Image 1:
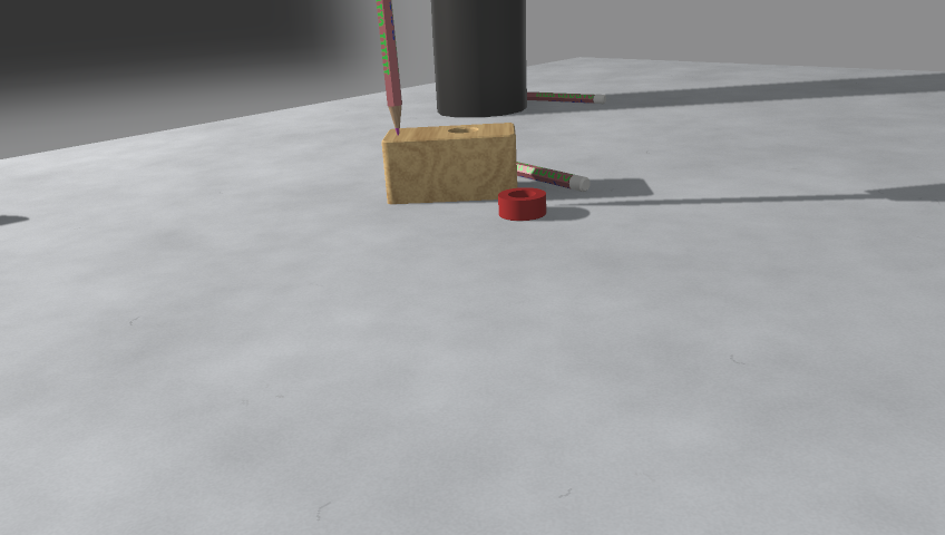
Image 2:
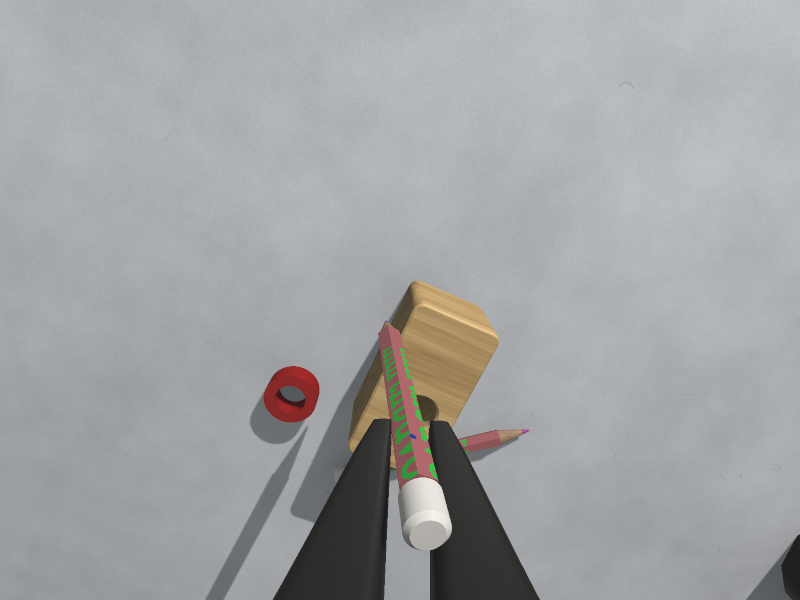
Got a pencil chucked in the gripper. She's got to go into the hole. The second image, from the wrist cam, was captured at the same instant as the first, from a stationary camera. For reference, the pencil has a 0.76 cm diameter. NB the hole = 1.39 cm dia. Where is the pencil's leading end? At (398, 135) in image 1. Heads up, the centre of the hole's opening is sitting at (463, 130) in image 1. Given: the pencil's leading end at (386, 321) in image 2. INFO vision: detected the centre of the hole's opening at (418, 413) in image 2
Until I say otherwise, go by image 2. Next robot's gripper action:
Tilt the pencil's rear end 4.2° left, pivoting on its leading end. Move the pencil 9.2 mm right and 38.7 mm away from the camera. Then slide it straight in.
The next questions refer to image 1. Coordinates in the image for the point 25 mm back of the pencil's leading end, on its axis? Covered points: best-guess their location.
(392, 81)
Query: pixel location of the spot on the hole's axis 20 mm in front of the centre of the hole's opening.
(461, 89)
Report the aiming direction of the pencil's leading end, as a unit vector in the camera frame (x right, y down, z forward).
[0.08, 0.96, 0.28]
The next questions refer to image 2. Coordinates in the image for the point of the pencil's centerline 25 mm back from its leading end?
(392, 351)
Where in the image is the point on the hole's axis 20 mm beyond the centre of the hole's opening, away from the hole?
(421, 446)
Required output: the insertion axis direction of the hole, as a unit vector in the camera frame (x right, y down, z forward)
[-0.02, -0.30, 0.95]
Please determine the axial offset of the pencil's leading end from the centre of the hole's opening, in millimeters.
3.9
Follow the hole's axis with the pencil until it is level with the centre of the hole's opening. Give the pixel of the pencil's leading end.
(386, 317)
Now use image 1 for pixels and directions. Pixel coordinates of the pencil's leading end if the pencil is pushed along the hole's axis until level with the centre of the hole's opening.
(398, 143)
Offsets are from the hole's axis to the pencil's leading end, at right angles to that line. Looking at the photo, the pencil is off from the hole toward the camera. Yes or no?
Yes
